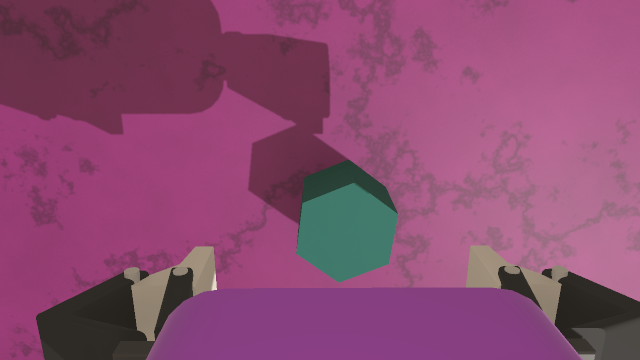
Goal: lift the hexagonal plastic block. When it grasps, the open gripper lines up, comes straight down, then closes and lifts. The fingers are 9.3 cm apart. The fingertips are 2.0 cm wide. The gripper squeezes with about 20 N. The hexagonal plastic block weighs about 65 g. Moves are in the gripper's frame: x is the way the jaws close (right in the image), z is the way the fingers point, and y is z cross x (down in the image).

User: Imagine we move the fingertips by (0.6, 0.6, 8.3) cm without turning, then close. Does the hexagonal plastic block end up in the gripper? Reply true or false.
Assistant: true

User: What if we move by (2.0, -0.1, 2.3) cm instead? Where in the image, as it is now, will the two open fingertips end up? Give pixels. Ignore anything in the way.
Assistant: (274, 241) and (499, 240)

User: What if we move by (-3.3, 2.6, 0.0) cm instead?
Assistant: (134, 331) and (376, 330)

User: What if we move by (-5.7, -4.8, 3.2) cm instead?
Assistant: (80, 124) and (313, 124)

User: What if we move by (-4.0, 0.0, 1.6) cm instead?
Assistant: (124, 251) and (356, 250)

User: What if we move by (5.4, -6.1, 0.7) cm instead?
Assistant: (365, 102) and (634, 102)

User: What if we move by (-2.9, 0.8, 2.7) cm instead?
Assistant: (161, 256) and (378, 255)

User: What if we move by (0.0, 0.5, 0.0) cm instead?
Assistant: (216, 283) and (466, 282)

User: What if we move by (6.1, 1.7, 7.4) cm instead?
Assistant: (361, 231) and (535, 231)
